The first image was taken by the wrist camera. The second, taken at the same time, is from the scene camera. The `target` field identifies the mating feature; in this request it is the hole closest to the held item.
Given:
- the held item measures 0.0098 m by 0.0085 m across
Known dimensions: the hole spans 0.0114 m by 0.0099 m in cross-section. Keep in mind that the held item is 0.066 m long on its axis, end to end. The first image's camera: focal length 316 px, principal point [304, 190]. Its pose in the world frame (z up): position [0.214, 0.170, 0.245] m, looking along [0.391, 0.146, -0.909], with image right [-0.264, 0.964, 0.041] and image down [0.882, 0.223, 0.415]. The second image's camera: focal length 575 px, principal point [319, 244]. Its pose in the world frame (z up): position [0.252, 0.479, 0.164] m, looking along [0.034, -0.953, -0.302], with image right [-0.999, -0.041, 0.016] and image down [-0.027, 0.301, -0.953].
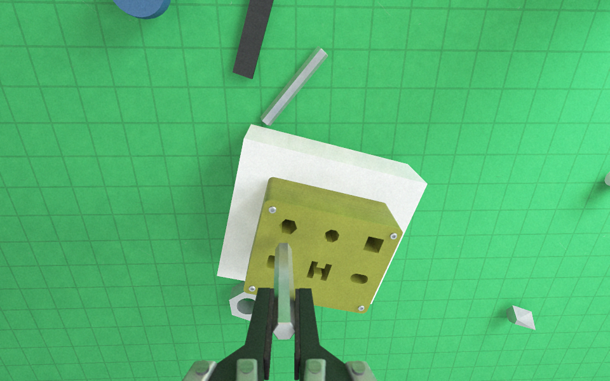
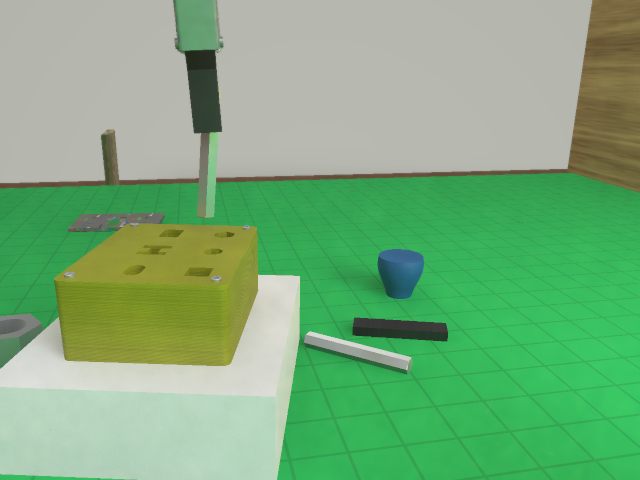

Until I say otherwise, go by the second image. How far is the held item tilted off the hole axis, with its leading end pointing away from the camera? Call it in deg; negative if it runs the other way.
1
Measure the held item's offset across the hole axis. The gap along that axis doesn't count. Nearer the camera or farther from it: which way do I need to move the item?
Nearer the camera.
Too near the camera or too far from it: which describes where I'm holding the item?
Too far from it.
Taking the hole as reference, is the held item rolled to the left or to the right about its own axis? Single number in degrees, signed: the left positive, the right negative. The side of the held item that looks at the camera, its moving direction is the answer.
-13
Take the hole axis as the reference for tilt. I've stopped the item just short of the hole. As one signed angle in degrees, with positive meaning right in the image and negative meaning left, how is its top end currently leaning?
5°
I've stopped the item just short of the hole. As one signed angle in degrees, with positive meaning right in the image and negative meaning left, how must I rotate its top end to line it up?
-5°
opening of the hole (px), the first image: [288, 226]
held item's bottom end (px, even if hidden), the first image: [283, 248]
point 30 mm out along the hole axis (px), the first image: [287, 256]
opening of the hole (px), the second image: [224, 234]
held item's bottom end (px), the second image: [205, 216]
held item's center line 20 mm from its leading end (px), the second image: [207, 178]
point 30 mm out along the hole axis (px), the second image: [222, 178]
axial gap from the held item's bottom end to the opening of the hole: 9.8 mm
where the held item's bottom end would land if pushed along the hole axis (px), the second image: [206, 234]
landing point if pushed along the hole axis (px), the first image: [283, 239]
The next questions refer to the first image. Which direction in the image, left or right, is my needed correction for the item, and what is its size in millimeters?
Right, 2.5 mm
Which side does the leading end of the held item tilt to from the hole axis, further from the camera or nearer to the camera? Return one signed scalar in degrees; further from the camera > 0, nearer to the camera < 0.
5
